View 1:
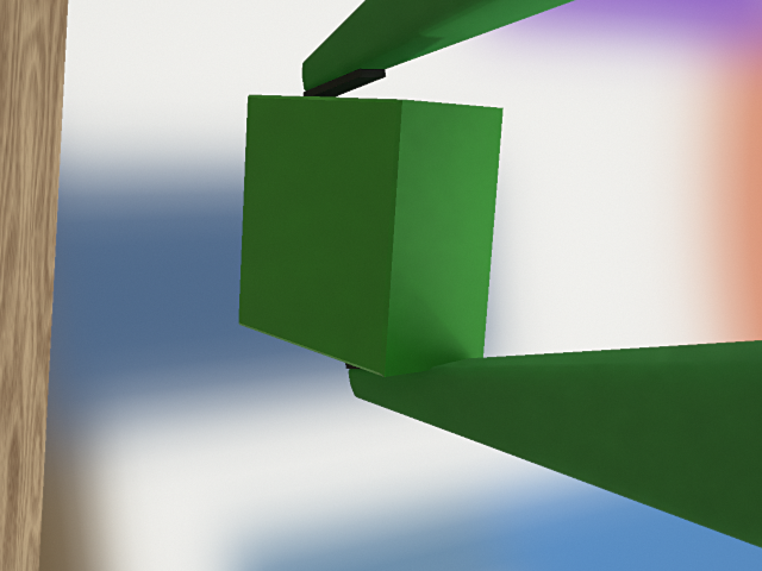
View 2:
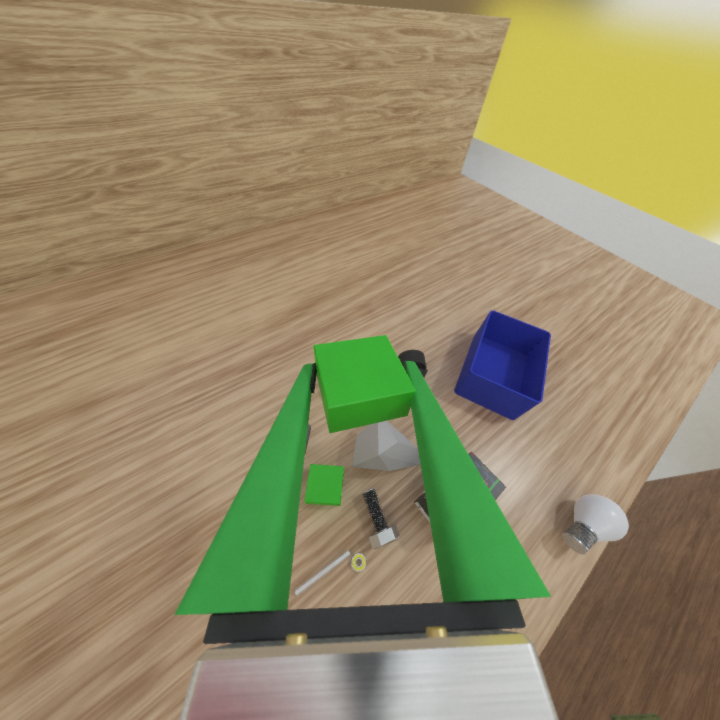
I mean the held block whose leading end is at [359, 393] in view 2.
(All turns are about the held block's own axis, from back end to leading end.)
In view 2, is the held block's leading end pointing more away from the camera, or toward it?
Away
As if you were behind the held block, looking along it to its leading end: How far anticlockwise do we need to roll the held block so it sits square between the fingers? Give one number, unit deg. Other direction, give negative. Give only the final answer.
-14
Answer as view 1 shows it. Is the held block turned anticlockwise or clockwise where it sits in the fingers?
Clockwise
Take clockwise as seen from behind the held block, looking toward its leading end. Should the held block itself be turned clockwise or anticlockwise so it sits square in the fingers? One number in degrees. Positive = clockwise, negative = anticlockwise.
14
